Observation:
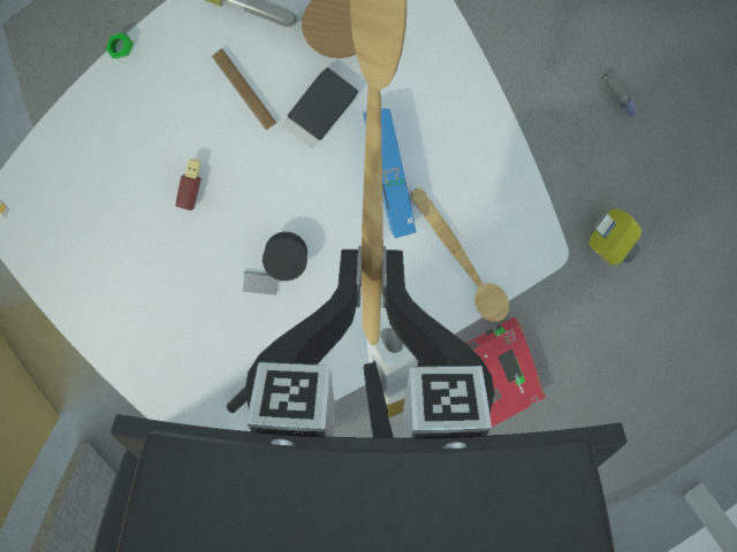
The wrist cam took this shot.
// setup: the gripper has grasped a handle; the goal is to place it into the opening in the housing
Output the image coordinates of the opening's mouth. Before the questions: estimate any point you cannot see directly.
(391, 340)
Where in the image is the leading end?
(370, 339)
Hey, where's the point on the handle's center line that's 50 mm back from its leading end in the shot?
(372, 240)
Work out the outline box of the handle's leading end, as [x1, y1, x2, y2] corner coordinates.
[365, 333, 375, 345]
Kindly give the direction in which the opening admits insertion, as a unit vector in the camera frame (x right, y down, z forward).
[0.05, 0.71, 0.70]
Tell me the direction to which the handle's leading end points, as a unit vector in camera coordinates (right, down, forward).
[-0.01, 0.71, 0.70]
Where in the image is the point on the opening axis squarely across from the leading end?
(391, 316)
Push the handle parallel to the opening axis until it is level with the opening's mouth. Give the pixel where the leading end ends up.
(372, 361)
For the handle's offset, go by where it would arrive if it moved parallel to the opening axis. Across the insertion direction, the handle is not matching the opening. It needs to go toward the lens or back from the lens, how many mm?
Back from the lens, 10.9 mm.
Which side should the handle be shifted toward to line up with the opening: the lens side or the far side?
the far side
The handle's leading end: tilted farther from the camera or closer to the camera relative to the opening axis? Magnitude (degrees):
Closer, 0.1 degrees
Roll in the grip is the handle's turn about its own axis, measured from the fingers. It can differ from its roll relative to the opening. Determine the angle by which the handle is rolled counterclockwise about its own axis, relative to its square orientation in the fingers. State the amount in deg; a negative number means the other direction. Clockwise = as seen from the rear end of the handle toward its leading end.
+24.2
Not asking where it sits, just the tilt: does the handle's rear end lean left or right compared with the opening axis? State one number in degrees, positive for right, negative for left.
+3.3
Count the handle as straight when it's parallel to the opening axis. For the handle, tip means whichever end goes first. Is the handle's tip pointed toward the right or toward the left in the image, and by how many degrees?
Toward the left, 3.3°
